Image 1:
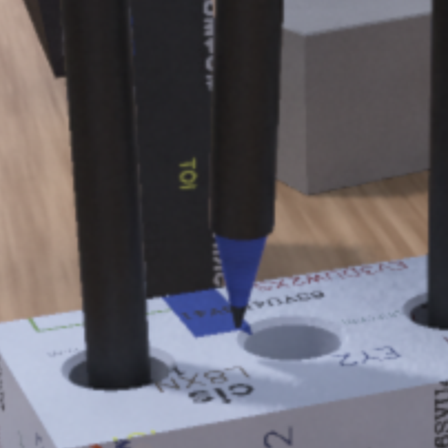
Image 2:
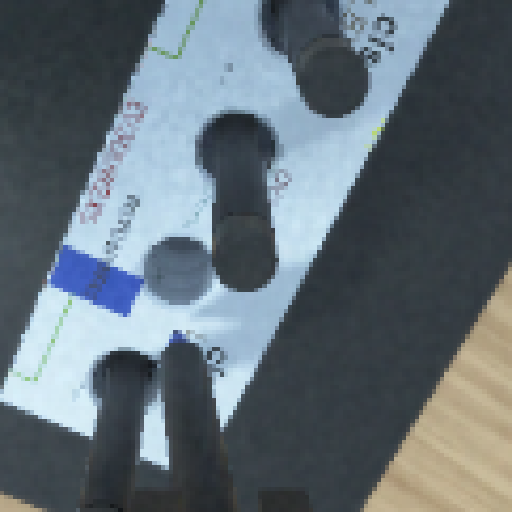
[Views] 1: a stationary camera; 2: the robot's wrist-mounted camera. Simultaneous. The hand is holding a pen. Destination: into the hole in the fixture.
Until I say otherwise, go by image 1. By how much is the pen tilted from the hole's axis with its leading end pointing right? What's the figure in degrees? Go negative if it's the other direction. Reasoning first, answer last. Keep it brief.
Leading end at (237, 327)
30 mm back along its center line: (245, 104)
If it were straight, that would be at (230, 98)
The difference has a component of 15.3 px right
At about 8.28 px/mm, that's 15.3 / 8.28 = 1.8 mm
Its tail end leans asin(1.8 / 30) = 3° that way, so its leading end points left
So: -3

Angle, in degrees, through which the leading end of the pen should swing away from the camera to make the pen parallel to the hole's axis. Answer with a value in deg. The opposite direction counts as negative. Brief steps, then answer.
If it were straight, the pen would be seen about 67° from end-on
It's seen about 63° from end-on
Its tail end leans 67 - 63 = 4° towards the camera, so its leading end points away from the camera
So: -4

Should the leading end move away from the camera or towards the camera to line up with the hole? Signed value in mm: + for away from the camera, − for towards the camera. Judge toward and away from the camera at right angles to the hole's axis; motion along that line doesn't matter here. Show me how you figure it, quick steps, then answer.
Image 1: leading end at (237, 327), hole at (292, 337)
Image 2: leading end at (176, 331), hole at (179, 272)
Let g be the gap along the axis, d the offset away from image 1's camera, and s the offset to the right in image 1
s ≈ -7.0 mm
In image 1 it looks 1.5 mm out along the axis: 0.92 g + 0.4 d + 0.01 s = 1.5
In image 2 it looks 0.5 mm across the axis (right is positive): -0.78 d + 0.63 s = 0.5
Solving: g = 4.4 mm, d = -6.3 mm
So: 6.3

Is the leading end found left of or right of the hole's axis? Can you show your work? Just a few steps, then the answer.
Leading end at (237, 327), hole at (292, 337)
Gap along the axis ≈ 4.4 mm
Pushed straight in, it lands at (239, 358)
Its miss has a component of 53.9 px left
Scale that way ≈ 7.65 px/mm
Offset = 53.9 / 7.65 = 7.0 mm
So: left
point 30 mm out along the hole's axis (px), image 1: (287, 117)
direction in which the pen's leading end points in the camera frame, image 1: [-0.03, 0.86, 0.51]
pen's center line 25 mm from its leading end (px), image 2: (186, 391)
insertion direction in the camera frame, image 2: [0.00, -0.43, 0.90]
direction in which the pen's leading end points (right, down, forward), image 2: [-0.10, -0.43, 0.90]
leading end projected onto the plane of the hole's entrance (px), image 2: (177, 322)

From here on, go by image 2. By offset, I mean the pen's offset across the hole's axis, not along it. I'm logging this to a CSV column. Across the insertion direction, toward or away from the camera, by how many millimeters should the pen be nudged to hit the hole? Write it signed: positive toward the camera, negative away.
9.4

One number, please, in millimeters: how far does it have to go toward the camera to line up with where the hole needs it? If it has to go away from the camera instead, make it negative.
+9.4 mm

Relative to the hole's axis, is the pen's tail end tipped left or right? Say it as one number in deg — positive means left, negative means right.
-5

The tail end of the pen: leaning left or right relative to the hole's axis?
right
